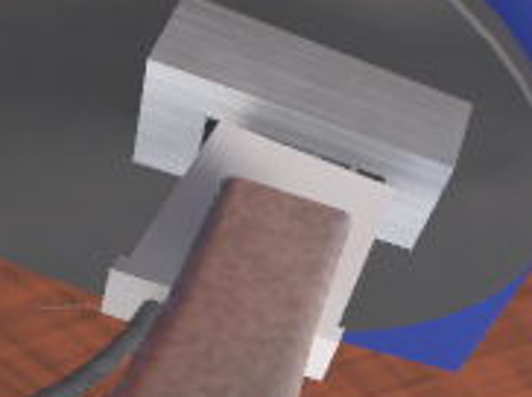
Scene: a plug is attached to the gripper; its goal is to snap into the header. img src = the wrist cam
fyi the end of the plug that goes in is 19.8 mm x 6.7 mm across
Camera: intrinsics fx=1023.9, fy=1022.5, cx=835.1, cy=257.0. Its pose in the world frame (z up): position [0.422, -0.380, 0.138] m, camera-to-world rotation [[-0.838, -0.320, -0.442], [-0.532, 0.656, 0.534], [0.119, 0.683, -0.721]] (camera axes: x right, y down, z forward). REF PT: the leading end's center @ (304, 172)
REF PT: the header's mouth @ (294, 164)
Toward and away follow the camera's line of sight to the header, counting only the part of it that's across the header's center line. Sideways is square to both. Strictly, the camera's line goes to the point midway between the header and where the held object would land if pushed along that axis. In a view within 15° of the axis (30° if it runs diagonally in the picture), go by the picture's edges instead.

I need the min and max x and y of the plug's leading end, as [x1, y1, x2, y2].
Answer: [210, 118, 396, 221]
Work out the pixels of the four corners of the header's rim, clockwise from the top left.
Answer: (206, 116), (386, 178), (373, 208), (198, 151)
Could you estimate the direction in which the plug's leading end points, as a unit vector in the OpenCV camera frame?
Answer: [-0.03, -0.70, 0.72]
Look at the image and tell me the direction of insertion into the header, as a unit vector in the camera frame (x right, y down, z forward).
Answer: [0.00, -0.81, 0.58]
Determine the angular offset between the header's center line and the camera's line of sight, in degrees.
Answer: 55°
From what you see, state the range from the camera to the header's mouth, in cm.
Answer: 14.3 cm
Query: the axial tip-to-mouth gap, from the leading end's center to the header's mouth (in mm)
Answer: 2.7 mm
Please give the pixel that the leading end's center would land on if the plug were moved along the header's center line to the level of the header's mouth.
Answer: (311, 155)
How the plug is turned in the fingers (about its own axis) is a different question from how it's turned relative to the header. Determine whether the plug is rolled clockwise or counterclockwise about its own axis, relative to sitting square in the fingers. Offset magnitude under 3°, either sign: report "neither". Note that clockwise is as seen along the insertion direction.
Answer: neither
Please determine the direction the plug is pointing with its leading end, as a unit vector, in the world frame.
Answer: [-0.07, -0.06, -1.00]
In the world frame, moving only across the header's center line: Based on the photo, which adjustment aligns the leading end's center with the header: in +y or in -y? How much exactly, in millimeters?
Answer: +y, 3.0 mm
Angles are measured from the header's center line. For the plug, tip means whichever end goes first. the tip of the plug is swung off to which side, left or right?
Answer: right
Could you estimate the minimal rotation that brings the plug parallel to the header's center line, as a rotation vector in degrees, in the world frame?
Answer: [-10, -4, 1]
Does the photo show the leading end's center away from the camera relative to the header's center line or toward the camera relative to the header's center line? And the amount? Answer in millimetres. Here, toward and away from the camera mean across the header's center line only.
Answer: Toward, 3.1 mm
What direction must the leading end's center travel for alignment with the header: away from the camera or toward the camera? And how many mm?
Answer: Away, 3.1 mm
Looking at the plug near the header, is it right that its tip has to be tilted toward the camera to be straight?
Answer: Yes
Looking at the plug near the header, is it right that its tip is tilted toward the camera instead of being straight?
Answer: No
